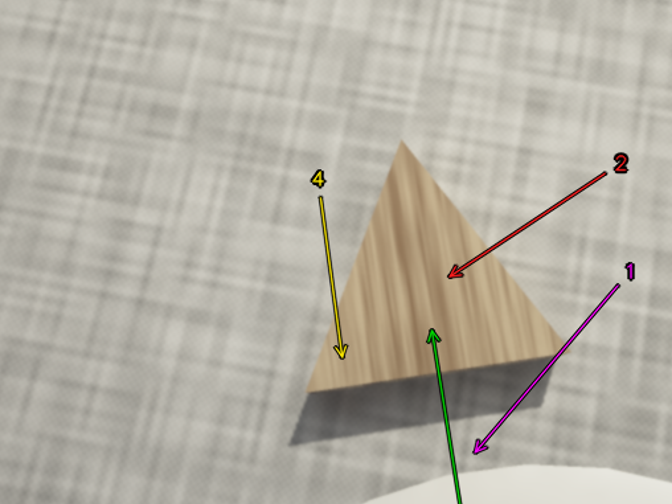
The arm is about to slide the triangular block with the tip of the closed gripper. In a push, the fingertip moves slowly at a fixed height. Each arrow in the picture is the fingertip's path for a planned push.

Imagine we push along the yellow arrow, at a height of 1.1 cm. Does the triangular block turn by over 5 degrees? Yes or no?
Yes

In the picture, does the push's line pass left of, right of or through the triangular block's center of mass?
Left of it

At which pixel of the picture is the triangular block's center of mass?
(424, 296)

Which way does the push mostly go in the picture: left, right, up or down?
down

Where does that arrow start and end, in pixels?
From (320, 197) to (342, 356)
